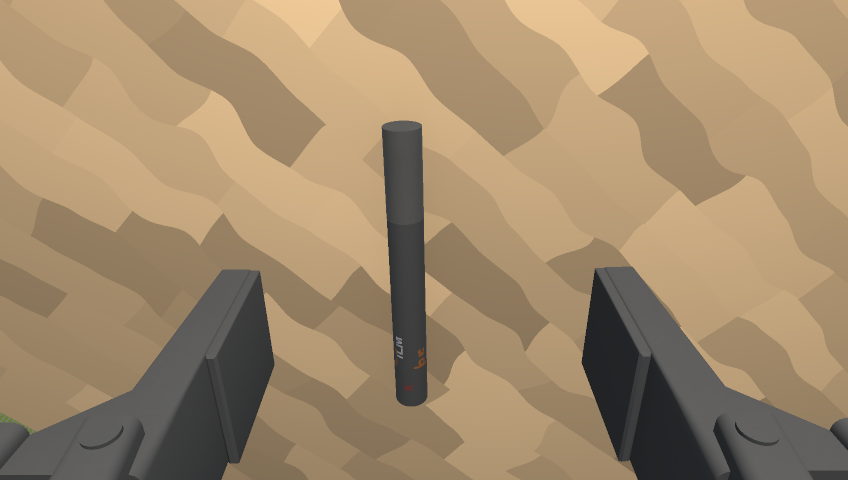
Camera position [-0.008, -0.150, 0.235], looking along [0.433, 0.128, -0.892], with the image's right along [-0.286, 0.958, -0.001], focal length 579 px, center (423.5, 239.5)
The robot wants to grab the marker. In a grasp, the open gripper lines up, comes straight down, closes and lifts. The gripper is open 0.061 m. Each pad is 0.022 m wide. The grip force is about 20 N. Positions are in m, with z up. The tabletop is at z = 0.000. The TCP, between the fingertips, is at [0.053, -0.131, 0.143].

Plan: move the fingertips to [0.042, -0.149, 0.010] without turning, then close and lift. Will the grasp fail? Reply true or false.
true

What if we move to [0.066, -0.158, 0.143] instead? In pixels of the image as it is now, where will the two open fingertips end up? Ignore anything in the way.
[122, 340] and [434, 338]

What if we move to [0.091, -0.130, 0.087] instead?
[294, 314] and [493, 313]

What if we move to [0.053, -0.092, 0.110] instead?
[455, 280] and [698, 278]

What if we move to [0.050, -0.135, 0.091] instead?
[303, 196] and [530, 194]

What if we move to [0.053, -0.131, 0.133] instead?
[280, 290] and [574, 288]

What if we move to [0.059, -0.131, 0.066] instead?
[324, 194] and [517, 193]

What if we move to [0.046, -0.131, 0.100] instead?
[314, 198] and [555, 196]
